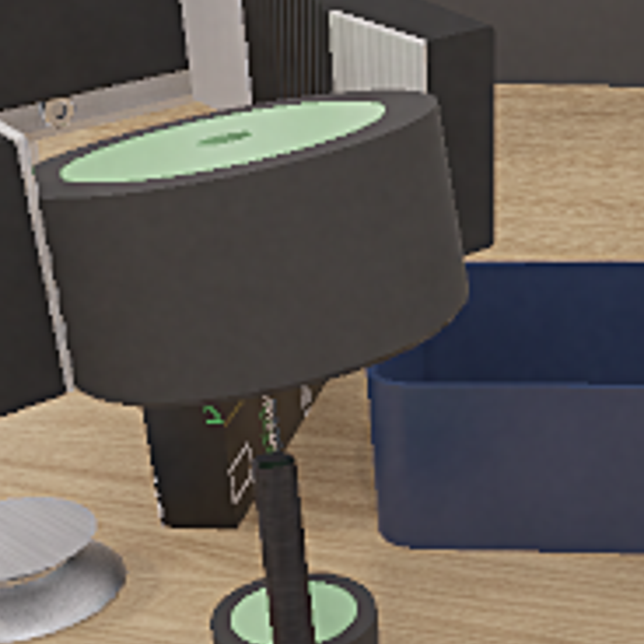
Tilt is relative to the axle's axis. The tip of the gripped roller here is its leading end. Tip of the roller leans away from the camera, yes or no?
Yes
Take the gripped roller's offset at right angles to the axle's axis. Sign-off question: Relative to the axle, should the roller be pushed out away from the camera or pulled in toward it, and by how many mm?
Out away from the camera, 3.3 mm
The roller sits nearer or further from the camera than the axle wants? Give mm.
Nearer, 3.3 mm.
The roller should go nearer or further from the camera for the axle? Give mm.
Further, 3.3 mm.
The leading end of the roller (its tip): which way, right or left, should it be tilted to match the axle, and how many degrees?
Left, 7°
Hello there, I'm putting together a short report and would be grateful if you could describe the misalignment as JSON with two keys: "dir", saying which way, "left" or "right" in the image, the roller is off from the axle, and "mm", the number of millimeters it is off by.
{"dir": "right", "mm": 1.1}
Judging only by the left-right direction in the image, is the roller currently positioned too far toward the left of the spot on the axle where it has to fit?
No
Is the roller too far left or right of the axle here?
right
